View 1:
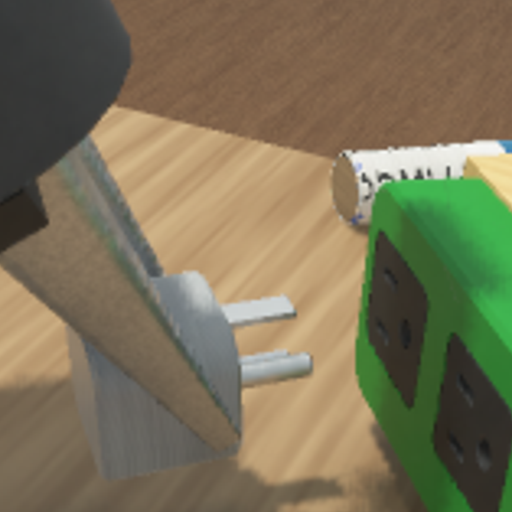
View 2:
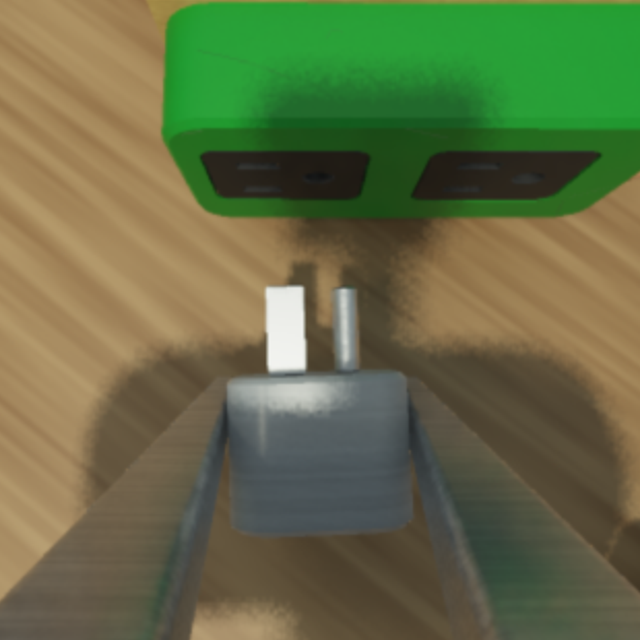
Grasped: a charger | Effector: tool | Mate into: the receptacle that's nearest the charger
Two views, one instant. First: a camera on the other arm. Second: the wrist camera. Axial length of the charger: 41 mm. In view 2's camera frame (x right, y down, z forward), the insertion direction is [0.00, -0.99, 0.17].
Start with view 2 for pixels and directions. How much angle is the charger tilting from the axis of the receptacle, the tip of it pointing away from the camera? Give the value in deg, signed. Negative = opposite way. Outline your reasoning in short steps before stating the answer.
If it were straight, the charger would be seen about 80° from end-on
It's seen about 84° from end-on
Its rear end leans 84 - 80 = 4° farther from the camera, so its tip points closer to the camera
=> -4

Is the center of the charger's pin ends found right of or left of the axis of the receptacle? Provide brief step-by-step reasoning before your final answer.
Tip at x=312, y=288, receptacle at x=287, y=178
Gap along the axis ≈ 21.0 mm
Pushed straight in, it lands at x=312, y=181
Its miss has a component of 25.6 px right
Scale that way ≈ 5.2 px/mm
Offset = 25.6 / 5.2 = 4.9 mm
=> right

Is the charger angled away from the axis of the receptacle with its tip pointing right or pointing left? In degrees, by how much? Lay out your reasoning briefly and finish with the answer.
Tip at x=312, y=288
30 mm back along its center line: x=318, y=450
If it were straight, that would be at x=312, y=452
The difference has a component of 6.3 px right
At about 5.5 px/mm, that's 6.3 / 5.5 = 1.1 mm
Its rear end leans asin(1.1 / 30) = 2° that way, so its tip points left
=> 2° left

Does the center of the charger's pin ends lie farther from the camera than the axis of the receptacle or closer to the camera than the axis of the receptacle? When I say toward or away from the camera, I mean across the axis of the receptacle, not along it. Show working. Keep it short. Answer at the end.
View 2: tip at x=312, y=288, receptacle at x=287, y=178
View 1: tip at x=300, y=347, receptacle at x=394, y=318
Let g be the gap along the axis, d the offset away from view 2's camera, and s the offset to the right in view 2
s ≈ 4.9 mm
In view 2 it looks 20.3 mm out along the axis: 0.94 g + 0.34 d - 0.01 s = 20.3
In view 1 it looks 4.2 mm across the axis (down is positive): 0.83 d + 0.55 s = 4.2
Solving: g = 21.0 mm, d = 1.8 mm
=> farther
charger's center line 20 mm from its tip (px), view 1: x=198, y=365
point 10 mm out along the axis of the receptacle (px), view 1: x=347, y=321
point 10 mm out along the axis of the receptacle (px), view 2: x=286, y=229
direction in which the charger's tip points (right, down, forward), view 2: [-0.04, -0.99, 0.09]
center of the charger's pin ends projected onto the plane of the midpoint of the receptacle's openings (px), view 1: x=401, y=338
